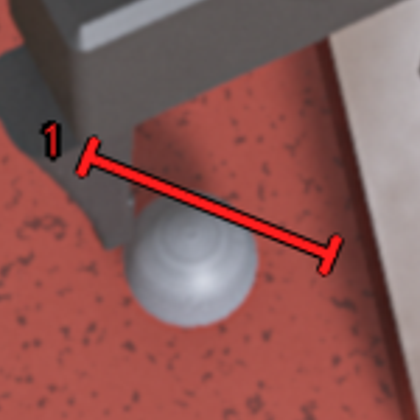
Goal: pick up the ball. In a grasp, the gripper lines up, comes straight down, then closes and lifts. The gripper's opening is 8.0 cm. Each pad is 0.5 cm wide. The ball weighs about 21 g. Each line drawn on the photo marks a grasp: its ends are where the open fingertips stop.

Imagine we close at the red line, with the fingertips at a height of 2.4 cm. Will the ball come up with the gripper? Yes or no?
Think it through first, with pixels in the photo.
Open fingertips: [87, 156] and [330, 255]
Way in: clear.
The fingers overlap it by 1.1 cm from their tips.
They meet a corner or a slope.
That's too steep for friction to hold.
Answer: No
